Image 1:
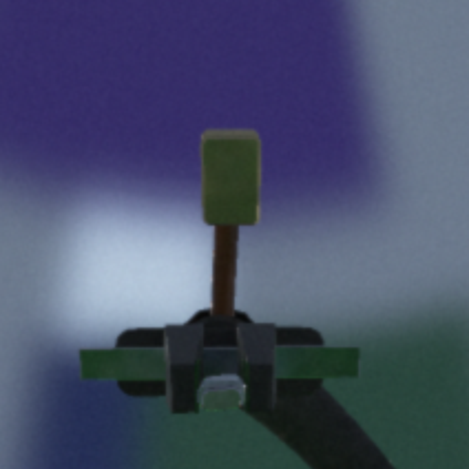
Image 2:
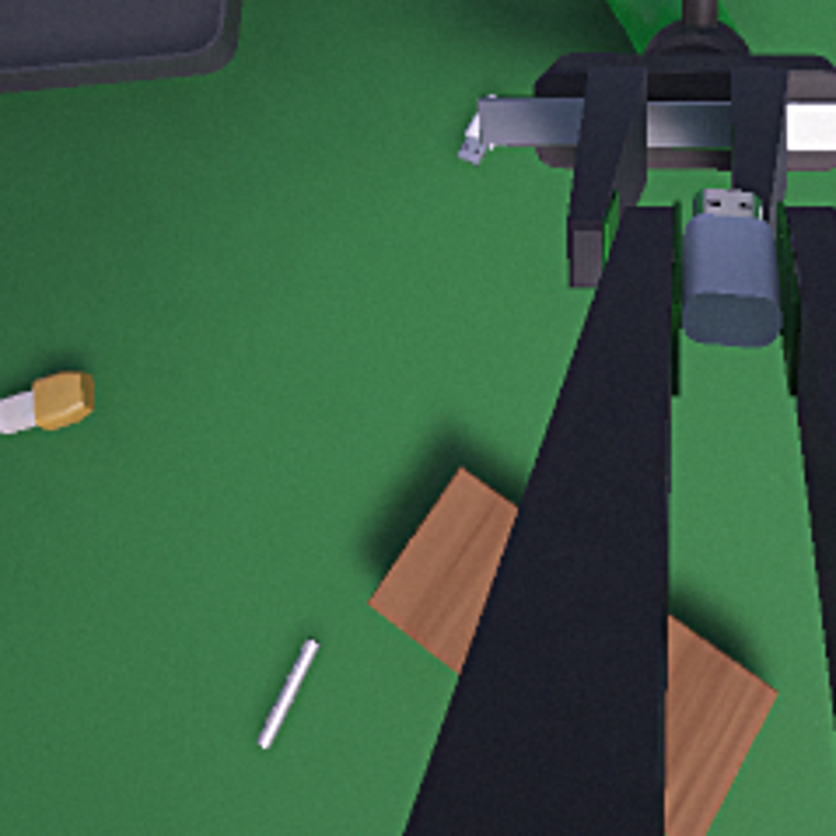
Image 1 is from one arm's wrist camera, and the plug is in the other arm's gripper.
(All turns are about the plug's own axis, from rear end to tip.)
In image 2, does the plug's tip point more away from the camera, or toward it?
Away

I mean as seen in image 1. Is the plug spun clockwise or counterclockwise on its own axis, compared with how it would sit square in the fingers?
Counterclockwise

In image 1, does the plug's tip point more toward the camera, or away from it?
Toward
